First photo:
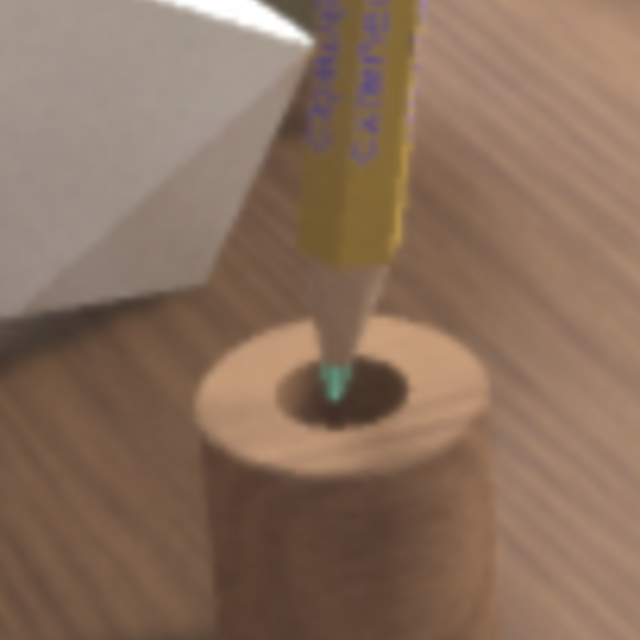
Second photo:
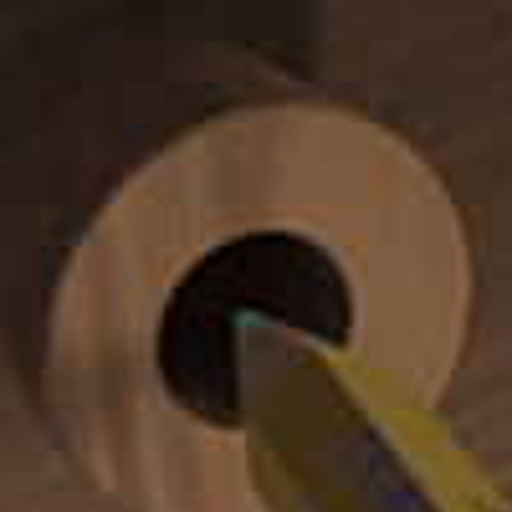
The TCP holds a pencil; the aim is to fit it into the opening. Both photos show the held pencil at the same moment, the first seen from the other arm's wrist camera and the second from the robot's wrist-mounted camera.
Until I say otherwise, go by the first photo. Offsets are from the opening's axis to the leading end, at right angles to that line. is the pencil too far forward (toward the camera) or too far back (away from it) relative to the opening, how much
too far forward, 0.9 mm
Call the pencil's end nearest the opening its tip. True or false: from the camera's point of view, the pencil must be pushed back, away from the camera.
True
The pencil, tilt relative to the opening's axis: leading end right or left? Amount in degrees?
9° left
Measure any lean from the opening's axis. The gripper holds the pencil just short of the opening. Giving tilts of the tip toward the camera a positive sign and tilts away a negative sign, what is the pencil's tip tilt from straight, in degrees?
+2°
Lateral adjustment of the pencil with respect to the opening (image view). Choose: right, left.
Right
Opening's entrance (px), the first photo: [342, 391]
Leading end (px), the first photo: [333, 396]
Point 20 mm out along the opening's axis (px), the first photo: [324, 162]
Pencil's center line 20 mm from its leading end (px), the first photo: [356, 161]
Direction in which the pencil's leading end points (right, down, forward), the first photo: [-0.10, 0.87, 0.49]
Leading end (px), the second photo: [241, 319]
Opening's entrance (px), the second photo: [254, 332]
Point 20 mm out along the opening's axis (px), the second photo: [375, 436]
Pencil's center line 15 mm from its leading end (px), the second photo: [331, 440]
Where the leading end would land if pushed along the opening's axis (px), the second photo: [240, 318]
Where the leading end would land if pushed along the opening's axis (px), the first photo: [333, 398]
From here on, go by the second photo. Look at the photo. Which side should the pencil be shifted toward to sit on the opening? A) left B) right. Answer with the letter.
B
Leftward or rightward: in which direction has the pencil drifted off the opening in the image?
Leftward
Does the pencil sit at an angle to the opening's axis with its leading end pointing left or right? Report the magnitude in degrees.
2° left
